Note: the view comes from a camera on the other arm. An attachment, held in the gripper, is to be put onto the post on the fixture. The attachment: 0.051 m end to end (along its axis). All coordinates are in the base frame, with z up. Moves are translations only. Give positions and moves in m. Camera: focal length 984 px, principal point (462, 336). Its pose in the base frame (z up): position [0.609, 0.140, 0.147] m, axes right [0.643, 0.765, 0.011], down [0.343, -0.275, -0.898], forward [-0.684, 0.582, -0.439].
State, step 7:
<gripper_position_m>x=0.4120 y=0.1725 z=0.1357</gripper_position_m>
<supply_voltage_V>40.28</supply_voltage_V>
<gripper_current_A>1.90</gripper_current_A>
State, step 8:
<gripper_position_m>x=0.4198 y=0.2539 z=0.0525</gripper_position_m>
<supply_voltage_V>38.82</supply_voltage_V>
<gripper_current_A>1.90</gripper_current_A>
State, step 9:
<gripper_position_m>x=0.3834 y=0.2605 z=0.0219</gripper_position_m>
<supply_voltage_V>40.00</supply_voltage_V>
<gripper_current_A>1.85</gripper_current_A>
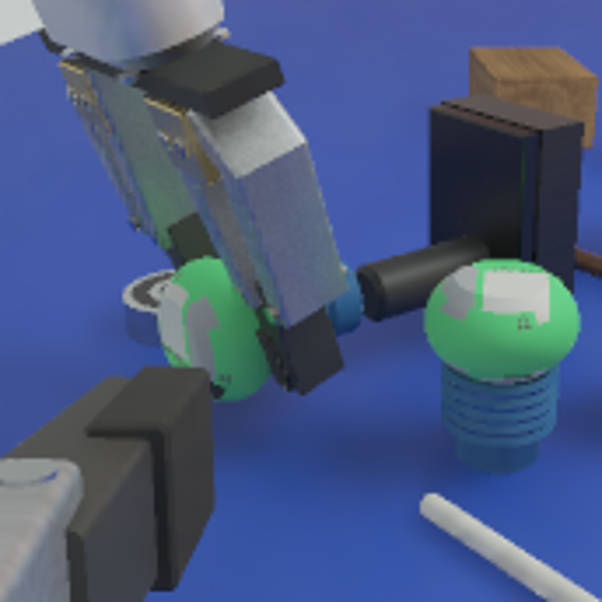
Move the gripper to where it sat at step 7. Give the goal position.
x=0.4120 y=0.1725 z=0.1357
